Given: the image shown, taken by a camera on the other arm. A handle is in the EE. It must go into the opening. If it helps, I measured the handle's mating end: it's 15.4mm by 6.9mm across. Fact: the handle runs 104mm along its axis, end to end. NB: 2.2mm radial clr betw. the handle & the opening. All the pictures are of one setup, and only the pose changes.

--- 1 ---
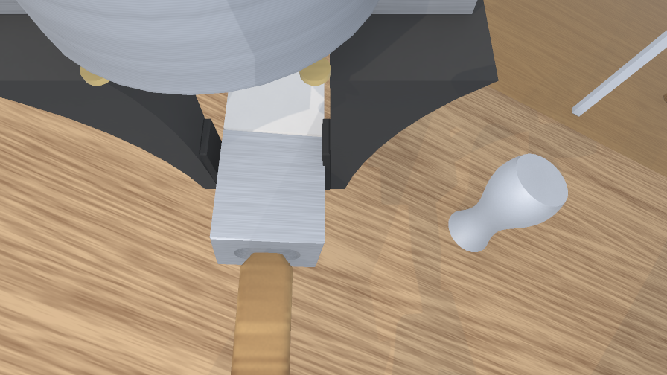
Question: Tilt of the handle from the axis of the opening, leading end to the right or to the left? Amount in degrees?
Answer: 0°

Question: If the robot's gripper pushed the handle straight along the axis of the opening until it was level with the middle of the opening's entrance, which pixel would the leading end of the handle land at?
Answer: (267, 254)

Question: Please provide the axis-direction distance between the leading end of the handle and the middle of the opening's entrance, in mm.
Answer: 0 mm

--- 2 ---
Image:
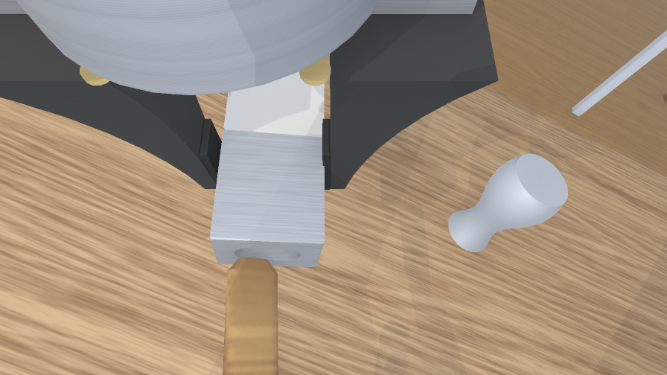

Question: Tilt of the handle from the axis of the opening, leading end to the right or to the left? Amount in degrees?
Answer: Left, 3°

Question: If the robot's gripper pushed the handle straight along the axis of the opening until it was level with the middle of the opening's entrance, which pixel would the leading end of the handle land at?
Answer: (253, 258)

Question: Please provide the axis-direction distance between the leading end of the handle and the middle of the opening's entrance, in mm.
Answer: 0 mm

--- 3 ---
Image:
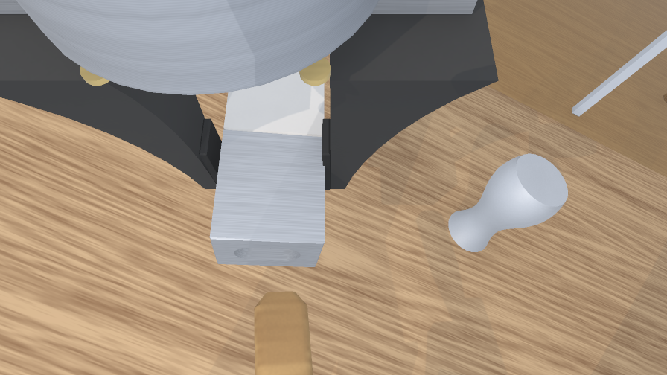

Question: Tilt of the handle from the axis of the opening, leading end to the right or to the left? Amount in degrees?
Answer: Left, 5°

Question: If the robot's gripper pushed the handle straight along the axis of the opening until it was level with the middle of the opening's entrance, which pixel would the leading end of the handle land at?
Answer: (282, 257)

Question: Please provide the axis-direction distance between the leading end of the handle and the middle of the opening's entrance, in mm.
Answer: 11 mm

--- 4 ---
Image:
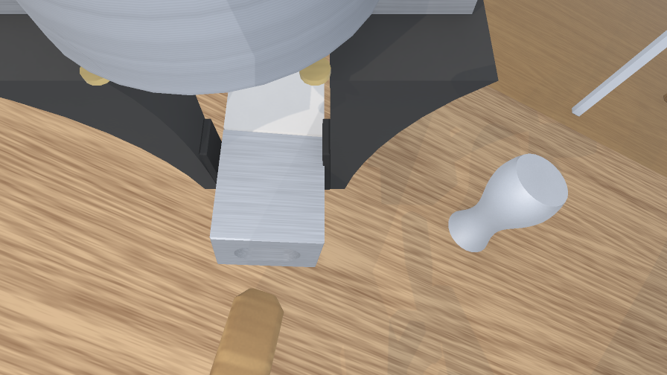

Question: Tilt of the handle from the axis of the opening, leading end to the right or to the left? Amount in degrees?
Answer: Right, 10°

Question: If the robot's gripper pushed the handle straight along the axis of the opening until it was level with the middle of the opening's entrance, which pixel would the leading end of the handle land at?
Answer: (264, 261)

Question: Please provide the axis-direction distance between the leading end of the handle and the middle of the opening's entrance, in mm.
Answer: 11 mm

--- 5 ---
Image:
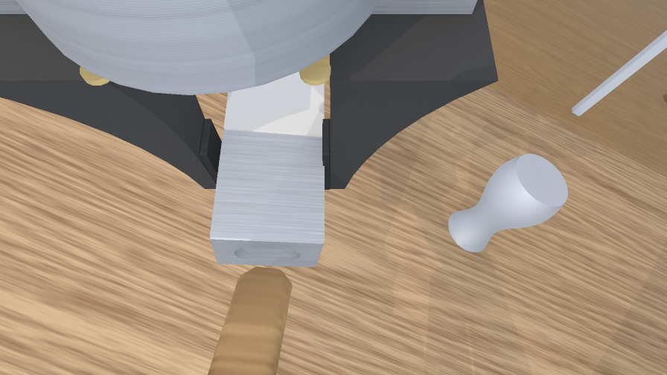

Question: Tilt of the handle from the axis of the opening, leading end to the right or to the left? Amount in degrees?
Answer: Right, 8°

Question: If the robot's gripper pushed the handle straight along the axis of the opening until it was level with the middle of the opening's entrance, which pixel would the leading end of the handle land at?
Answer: (269, 252)

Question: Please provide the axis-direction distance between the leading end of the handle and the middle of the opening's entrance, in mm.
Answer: 6 mm

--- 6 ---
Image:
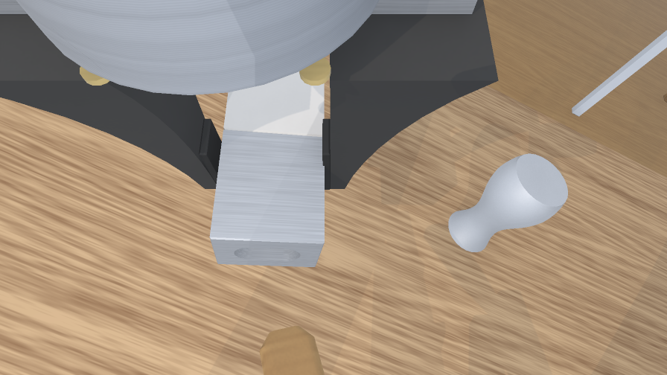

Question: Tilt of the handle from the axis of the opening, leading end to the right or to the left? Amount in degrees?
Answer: Left, 14°

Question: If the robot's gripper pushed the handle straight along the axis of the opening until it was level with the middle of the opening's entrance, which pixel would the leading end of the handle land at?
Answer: (287, 256)

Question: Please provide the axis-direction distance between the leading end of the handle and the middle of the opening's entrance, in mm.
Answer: 22 mm

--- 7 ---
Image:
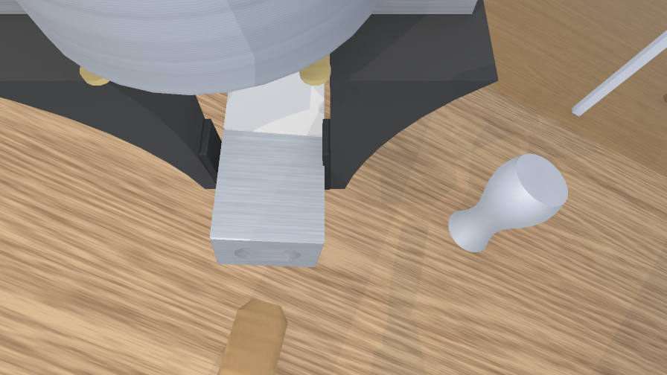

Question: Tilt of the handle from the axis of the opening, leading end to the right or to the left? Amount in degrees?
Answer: Right, 12°

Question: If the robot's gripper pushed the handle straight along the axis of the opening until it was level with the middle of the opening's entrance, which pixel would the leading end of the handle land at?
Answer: (268, 260)

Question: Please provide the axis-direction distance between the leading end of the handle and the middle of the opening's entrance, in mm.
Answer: 13 mm

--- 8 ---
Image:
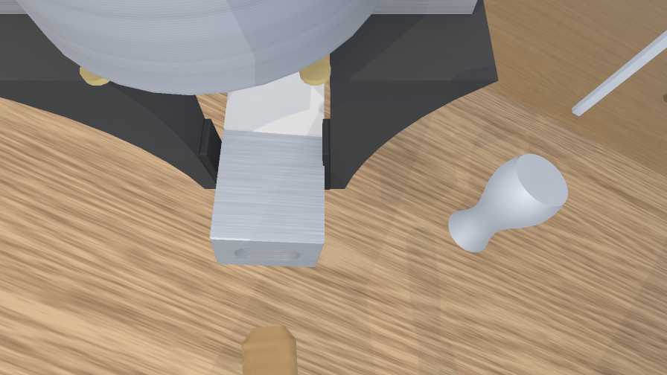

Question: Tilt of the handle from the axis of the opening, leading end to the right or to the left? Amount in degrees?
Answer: Left, 5°

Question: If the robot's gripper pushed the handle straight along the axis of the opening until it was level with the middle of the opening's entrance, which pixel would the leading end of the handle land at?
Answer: (272, 260)

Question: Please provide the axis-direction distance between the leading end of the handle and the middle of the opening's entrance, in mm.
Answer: 20 mm
